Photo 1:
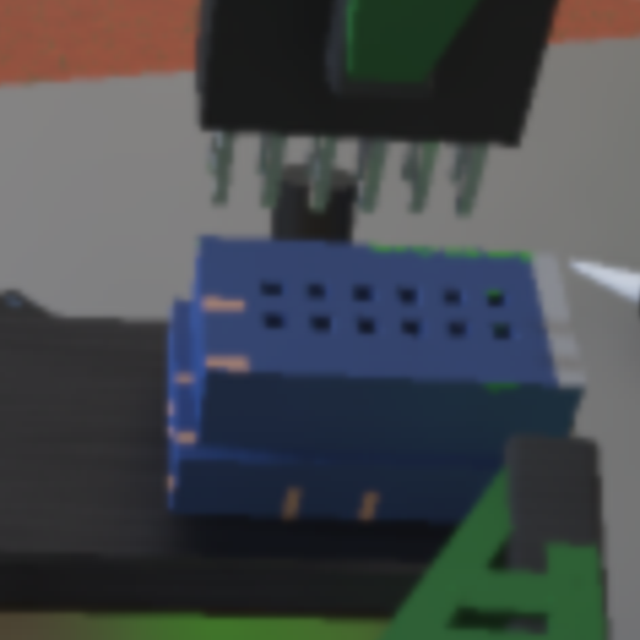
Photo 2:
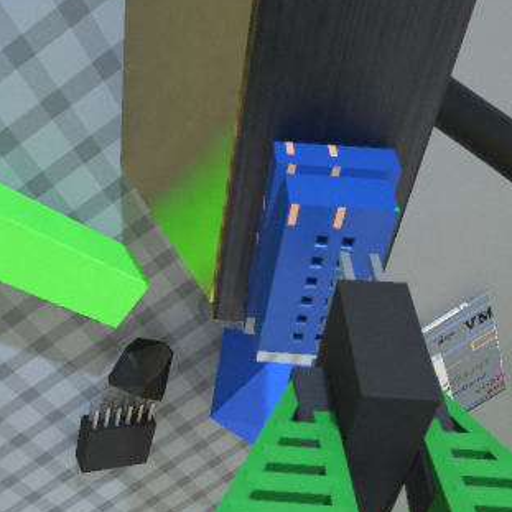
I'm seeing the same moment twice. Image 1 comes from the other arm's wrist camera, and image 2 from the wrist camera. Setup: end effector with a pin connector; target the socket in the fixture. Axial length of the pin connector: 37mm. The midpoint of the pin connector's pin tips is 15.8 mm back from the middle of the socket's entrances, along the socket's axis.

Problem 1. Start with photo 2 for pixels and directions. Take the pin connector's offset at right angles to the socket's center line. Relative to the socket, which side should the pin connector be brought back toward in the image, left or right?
Left
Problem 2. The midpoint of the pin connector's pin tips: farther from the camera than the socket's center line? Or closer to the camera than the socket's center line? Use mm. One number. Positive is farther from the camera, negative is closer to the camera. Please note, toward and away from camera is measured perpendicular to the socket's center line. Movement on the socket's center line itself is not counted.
-7.1
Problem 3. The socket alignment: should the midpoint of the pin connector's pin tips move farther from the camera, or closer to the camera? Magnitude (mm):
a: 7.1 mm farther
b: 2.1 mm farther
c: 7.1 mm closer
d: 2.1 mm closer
a
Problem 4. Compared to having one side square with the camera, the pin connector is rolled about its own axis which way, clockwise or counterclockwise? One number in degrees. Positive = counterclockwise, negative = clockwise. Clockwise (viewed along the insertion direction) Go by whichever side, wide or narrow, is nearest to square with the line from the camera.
-21
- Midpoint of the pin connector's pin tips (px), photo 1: (339, 189)
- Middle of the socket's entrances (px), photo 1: (388, 309)
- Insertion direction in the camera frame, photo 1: [-0.13, 0.65, 0.75]
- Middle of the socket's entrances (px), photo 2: (321, 293)
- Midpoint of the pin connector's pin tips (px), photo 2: (342, 312)
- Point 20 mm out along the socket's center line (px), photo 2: (332, 357)
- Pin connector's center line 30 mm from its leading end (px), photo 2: (366, 431)
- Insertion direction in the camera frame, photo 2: [0.08, -0.70, 0.71]
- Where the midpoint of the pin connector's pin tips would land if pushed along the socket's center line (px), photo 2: (332, 262)
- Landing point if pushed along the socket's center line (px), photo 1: (318, 302)
